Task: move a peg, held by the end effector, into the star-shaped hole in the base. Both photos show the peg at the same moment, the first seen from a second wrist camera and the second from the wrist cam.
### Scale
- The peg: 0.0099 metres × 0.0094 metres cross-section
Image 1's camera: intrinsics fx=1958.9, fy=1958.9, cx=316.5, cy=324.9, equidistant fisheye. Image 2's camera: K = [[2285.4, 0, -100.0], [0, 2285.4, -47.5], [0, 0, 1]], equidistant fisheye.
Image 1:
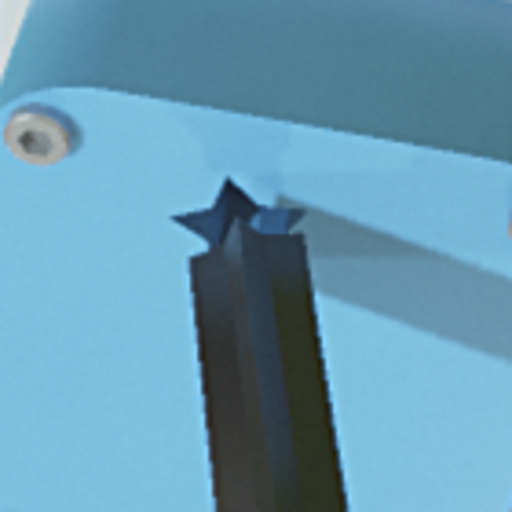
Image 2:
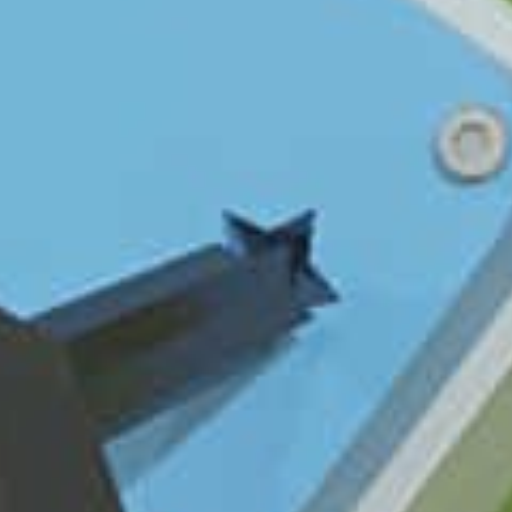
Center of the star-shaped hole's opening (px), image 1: [242, 230]
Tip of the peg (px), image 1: [249, 255]
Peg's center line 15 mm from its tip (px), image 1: [267, 392]
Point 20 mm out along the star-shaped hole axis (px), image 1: [206, 408]
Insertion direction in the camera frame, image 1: [0.12, -0.73, 0.67]
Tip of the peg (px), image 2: [257, 295]
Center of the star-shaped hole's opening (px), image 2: [268, 275]
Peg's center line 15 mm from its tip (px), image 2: [168, 337]
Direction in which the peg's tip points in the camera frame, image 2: [0.55, -0.07, 0.83]
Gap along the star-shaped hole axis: 4 mm
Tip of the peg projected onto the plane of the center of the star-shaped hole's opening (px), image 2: [272, 295]
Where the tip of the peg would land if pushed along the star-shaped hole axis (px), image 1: [255, 222]
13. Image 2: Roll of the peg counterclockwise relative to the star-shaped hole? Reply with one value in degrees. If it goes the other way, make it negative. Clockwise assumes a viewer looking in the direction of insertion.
0
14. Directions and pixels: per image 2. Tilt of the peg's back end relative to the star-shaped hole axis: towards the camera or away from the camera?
Away
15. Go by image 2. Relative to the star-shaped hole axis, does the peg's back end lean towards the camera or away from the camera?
Away
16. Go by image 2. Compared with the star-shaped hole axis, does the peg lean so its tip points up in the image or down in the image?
Up
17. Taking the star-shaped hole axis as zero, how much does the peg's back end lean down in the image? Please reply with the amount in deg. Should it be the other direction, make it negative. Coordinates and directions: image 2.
12
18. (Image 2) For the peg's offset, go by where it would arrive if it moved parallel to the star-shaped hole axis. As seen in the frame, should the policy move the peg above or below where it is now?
Above
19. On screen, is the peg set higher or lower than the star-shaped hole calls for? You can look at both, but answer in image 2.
lower
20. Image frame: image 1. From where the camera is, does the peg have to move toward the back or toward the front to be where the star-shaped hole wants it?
back
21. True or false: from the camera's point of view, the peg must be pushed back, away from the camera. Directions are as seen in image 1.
True
